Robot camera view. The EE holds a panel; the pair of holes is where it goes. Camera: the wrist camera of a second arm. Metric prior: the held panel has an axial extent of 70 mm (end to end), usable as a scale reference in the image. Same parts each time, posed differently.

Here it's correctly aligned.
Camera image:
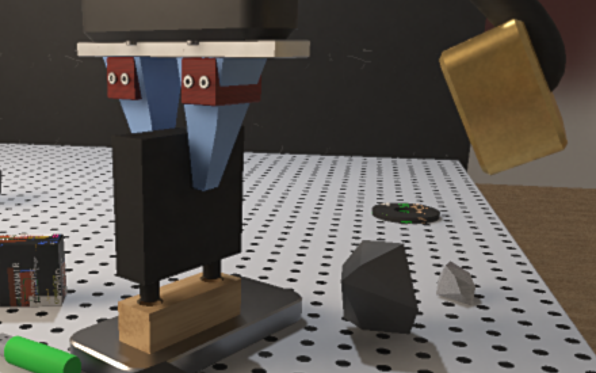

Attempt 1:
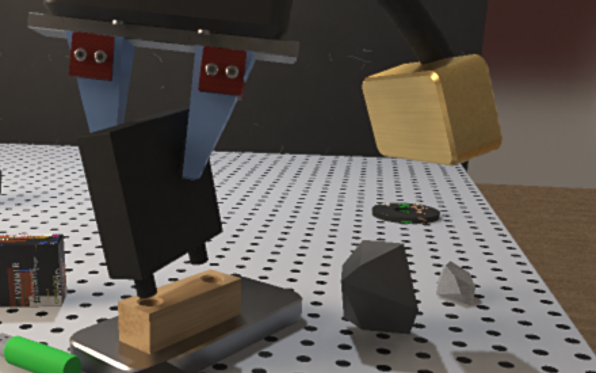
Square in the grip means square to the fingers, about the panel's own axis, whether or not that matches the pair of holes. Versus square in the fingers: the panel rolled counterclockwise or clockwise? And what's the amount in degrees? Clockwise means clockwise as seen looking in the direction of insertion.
clockwise, 27°
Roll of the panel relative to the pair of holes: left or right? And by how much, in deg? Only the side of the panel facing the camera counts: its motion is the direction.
right, 9°
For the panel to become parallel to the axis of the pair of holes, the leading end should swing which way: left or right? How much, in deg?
left, 11°
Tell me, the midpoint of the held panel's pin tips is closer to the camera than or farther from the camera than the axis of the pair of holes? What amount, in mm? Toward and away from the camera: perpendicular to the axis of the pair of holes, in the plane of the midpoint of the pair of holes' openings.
closer, 3.0 mm
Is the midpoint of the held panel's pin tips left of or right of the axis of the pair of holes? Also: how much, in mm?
left, 3.3 mm

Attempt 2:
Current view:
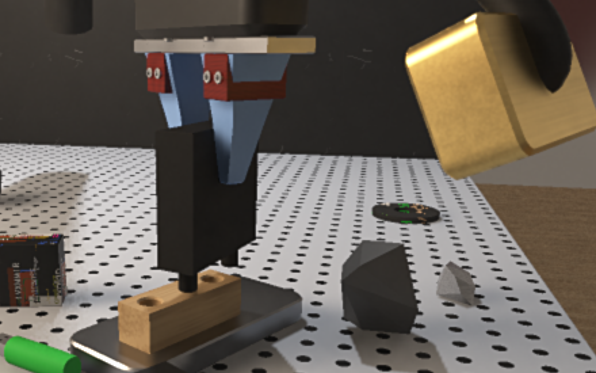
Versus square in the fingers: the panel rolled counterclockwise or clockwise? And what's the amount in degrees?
counterclockwise, 30°
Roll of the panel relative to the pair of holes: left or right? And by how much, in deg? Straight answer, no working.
right, 13°
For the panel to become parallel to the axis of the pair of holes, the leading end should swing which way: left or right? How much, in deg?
0°
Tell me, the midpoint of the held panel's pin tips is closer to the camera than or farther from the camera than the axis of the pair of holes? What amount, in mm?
farther, 10.9 mm
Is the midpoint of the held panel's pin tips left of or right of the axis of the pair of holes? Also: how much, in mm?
right, 12.5 mm

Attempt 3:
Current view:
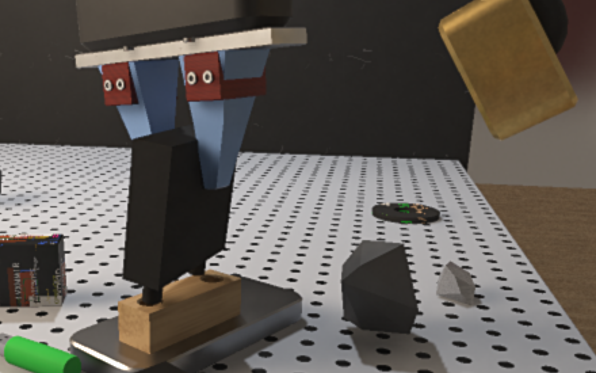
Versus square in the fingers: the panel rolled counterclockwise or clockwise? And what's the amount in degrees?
counterclockwise, 15°
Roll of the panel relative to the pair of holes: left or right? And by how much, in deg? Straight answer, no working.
right, 15°
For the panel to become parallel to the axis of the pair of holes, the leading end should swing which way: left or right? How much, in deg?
right, 6°
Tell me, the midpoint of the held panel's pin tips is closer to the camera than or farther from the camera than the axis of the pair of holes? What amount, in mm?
farther, 1.9 mm
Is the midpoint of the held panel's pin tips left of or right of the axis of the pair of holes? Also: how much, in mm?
left, 3.3 mm

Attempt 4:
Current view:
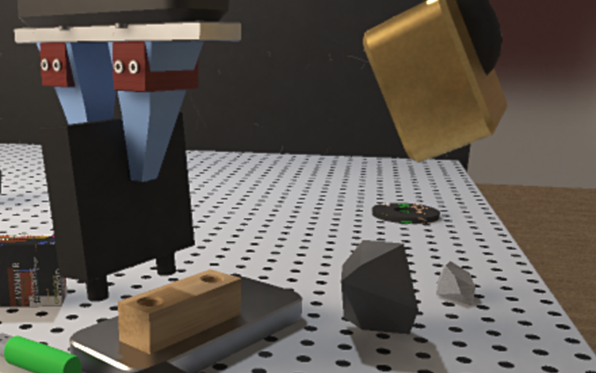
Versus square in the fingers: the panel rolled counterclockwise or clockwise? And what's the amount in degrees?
counterclockwise, 2°
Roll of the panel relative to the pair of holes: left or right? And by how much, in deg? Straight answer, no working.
right, 1°
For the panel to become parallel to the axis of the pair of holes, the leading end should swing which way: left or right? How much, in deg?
left, 5°
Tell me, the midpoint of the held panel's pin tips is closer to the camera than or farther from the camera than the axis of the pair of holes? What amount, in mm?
closer, 12.7 mm
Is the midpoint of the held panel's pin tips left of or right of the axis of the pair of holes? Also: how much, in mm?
left, 20.9 mm

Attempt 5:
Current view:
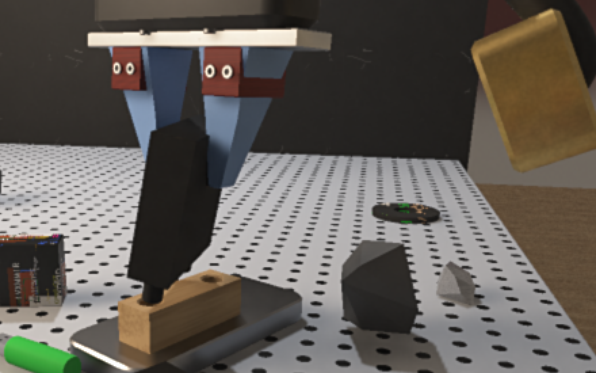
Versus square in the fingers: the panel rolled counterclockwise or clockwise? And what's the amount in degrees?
counterclockwise, 27°
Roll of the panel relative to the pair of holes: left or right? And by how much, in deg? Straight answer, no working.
right, 26°
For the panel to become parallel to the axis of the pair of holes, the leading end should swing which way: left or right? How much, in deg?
right, 11°
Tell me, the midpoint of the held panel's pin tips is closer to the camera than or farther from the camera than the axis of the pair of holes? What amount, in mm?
closer, 6.3 mm
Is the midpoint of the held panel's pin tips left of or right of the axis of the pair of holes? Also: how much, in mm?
left, 6.6 mm
